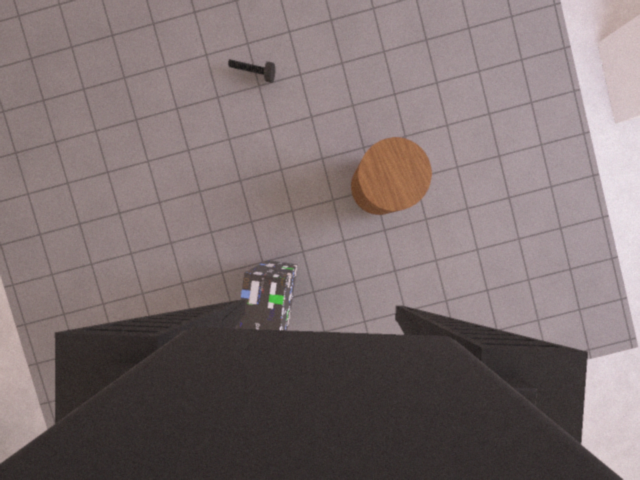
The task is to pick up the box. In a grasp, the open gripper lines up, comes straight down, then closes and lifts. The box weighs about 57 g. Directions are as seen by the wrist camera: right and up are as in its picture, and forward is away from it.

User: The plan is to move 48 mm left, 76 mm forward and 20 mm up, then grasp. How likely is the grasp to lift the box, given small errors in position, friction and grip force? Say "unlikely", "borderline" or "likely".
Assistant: borderline

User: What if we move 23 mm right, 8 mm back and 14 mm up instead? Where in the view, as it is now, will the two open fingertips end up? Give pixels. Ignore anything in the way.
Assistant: (280, 287) and (438, 293)

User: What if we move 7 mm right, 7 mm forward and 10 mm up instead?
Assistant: (258, 289) and (402, 294)

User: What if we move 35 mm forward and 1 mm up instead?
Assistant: (258, 294) and (382, 298)

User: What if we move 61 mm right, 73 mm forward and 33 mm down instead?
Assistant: (335, 323) and (438, 326)
